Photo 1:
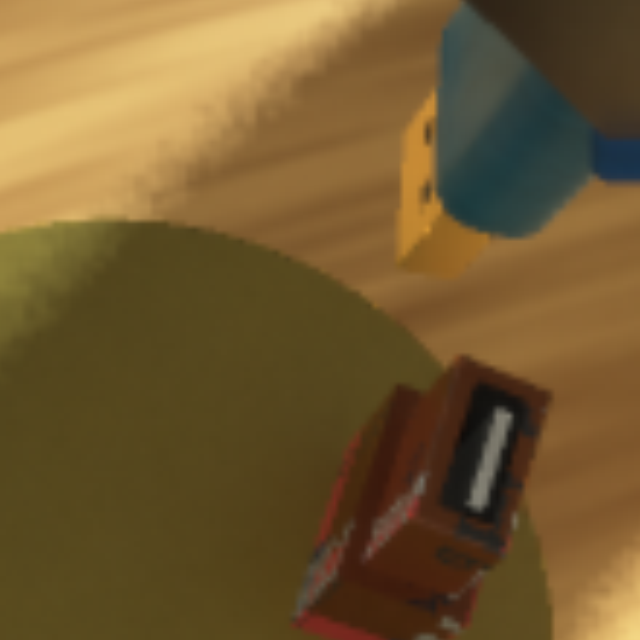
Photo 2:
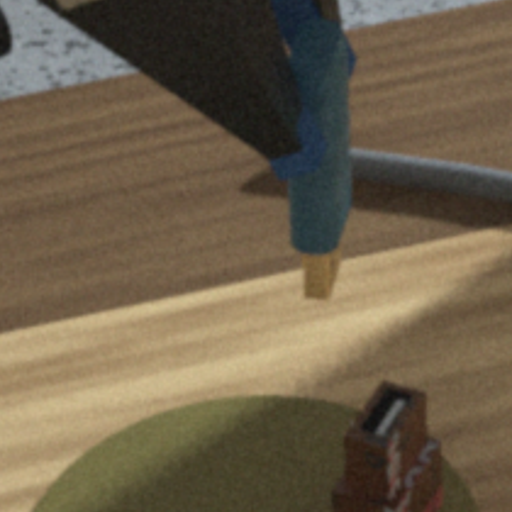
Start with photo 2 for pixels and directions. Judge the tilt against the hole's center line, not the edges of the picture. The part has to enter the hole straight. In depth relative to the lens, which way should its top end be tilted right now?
Away from the lens

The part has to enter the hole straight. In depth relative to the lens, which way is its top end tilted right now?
Toward the lens

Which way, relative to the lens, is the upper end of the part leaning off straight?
Toward the lens

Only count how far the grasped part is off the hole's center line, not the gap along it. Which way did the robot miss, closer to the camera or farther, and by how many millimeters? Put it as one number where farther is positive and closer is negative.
+12.1 mm

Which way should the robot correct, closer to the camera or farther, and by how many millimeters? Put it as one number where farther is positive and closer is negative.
-12.1 mm

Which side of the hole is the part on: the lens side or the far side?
the far side

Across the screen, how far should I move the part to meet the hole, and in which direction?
10.1 mm to the right

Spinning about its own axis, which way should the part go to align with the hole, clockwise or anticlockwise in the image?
It should go clockwise.

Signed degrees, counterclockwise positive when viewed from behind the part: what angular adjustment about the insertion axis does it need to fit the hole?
-15

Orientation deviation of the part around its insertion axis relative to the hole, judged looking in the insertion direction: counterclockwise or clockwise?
counterclockwise
